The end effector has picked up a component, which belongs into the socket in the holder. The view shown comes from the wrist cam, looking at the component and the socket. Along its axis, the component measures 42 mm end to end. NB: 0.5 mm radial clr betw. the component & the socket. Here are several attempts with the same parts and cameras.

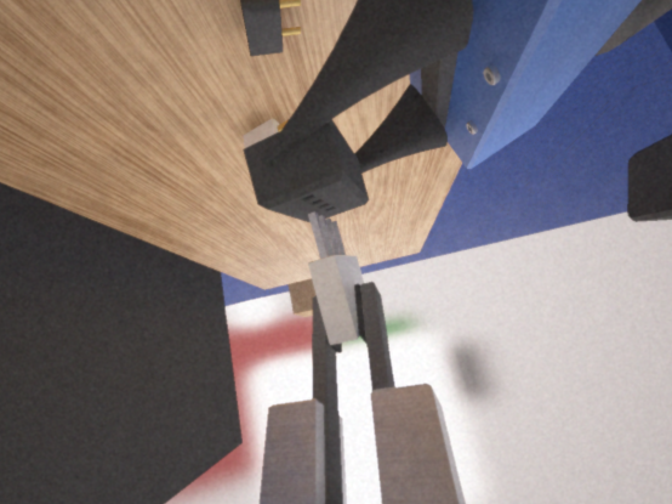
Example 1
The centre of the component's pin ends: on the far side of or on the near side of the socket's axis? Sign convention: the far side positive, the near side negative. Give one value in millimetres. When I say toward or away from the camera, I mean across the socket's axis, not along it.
0
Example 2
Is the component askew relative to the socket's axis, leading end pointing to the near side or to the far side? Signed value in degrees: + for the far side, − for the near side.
0
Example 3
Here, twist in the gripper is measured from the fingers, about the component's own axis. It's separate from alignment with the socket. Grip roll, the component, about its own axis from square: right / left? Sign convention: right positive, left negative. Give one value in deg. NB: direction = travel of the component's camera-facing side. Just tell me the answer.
0
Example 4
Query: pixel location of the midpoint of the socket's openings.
(320, 204)
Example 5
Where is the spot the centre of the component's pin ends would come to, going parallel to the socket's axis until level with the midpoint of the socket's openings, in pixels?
(320, 204)
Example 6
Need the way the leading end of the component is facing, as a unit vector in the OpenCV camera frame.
[-0.26, -0.96, 0.04]

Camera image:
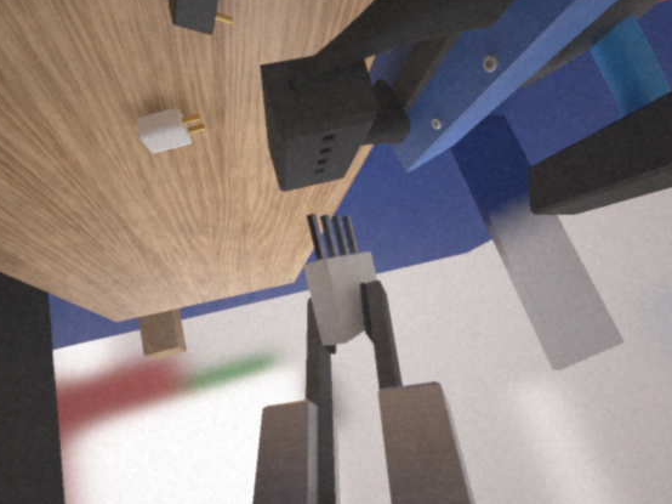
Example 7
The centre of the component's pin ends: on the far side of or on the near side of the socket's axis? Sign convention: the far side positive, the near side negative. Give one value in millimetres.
+7
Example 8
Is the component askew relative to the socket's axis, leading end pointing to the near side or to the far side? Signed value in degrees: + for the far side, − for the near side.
-2
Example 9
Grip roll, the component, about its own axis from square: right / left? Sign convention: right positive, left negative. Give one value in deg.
-15
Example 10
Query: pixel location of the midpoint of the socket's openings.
(324, 156)
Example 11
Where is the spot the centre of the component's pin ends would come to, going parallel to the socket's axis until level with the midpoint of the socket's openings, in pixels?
(316, 167)
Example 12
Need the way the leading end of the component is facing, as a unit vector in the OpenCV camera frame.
[-0.23, -0.97, 0.00]

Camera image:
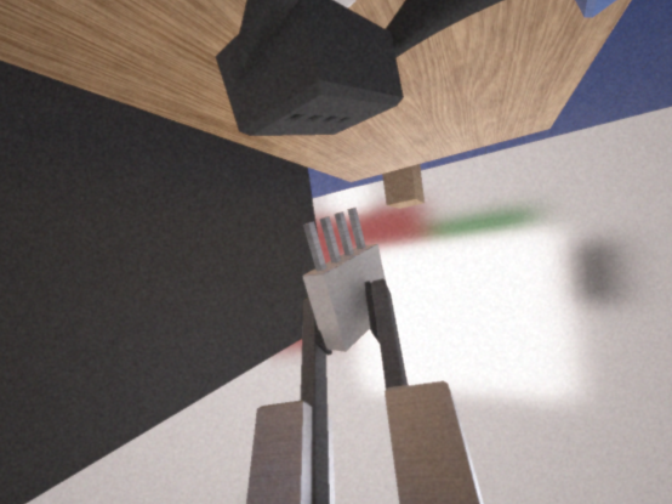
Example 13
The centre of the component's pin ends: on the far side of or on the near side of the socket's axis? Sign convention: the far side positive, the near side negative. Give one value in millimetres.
+7
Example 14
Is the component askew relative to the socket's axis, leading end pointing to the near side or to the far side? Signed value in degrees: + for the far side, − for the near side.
0
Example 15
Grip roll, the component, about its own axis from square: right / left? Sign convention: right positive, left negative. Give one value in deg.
-25
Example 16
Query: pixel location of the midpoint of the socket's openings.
(321, 118)
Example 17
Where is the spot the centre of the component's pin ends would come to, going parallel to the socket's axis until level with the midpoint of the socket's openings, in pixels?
(308, 129)
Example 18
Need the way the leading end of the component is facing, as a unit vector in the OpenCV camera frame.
[-0.27, -0.94, -0.22]

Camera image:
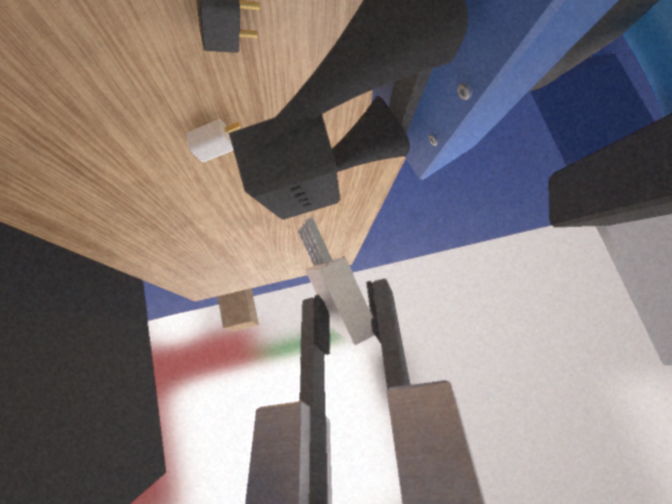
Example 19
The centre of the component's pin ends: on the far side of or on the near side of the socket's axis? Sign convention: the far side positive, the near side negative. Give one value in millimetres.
-3
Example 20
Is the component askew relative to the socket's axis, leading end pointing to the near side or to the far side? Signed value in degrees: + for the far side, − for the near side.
-6
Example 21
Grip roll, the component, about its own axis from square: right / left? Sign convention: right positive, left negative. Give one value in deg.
+28
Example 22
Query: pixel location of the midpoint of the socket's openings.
(301, 197)
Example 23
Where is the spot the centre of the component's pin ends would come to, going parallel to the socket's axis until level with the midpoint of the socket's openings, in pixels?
(296, 196)
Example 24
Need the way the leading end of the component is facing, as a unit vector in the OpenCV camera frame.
[-0.42, -0.90, -0.08]
